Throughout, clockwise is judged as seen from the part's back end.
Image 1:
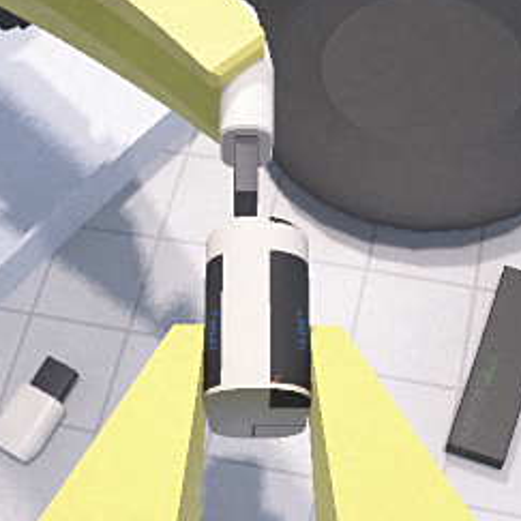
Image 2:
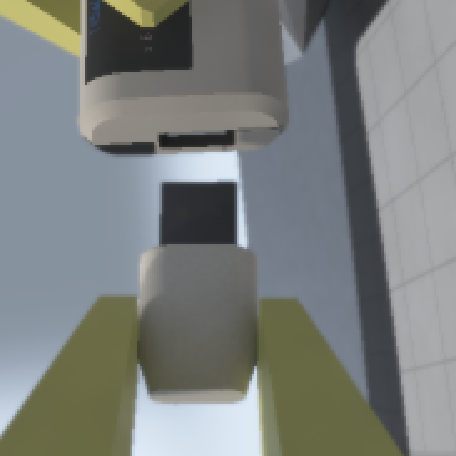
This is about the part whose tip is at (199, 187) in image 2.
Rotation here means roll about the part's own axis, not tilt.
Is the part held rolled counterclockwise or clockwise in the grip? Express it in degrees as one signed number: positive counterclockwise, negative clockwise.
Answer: 3
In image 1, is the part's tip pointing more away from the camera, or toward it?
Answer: toward
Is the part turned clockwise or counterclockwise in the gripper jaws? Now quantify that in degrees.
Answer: counterclockwise, 3 degrees
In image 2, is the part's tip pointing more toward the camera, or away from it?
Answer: away
